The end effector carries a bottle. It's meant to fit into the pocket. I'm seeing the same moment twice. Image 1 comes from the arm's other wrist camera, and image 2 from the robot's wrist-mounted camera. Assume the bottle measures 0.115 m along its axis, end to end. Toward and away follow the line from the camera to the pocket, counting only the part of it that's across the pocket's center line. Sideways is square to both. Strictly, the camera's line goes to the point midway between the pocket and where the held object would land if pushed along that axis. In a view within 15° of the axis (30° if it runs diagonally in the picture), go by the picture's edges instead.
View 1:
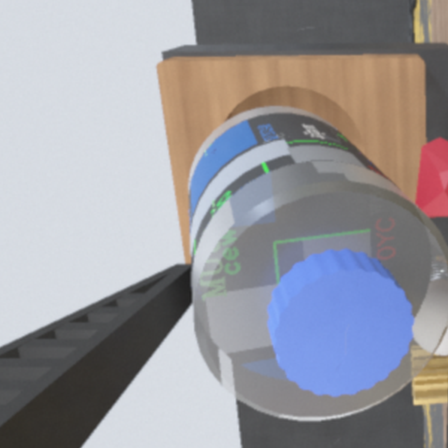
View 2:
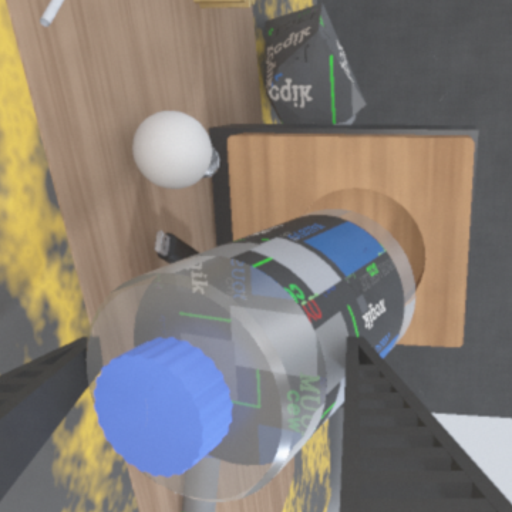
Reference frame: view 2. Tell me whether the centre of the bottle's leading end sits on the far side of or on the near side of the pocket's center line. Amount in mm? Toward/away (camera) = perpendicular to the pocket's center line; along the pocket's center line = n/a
0.0 mm
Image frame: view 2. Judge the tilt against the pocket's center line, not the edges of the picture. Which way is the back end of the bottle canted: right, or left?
It's canted left.
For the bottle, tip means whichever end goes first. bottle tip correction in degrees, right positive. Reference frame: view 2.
-13
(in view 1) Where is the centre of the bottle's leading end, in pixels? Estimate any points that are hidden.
(278, 189)
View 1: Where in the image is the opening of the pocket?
(292, 159)
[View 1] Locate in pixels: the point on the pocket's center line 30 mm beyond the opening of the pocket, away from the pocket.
(284, 177)
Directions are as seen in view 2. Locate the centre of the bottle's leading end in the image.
(341, 286)
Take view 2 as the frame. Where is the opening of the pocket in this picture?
(356, 256)
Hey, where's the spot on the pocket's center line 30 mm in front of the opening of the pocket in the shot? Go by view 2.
(346, 274)
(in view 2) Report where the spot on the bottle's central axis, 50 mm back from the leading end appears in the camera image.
(280, 327)
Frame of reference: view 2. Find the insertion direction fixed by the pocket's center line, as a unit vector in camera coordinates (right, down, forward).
[0.14, -0.31, 0.94]
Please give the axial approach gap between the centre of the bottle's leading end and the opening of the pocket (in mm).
46.3 mm
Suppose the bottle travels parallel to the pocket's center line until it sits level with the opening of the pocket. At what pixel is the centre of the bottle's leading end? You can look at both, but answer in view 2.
(356, 257)
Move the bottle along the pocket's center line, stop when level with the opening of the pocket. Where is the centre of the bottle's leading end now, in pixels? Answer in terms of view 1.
(291, 159)
